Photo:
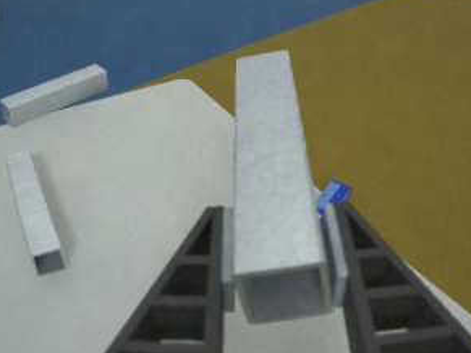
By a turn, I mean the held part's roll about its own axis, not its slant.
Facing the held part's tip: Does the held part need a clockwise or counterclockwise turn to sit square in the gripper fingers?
Counterclockwise
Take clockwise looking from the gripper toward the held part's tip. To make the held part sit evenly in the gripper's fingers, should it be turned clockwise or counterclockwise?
Clockwise
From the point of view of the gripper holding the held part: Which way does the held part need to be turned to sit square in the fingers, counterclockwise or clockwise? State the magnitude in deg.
10 deg clockwise
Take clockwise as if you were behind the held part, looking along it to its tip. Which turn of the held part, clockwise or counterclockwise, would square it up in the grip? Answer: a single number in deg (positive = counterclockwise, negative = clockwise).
-10
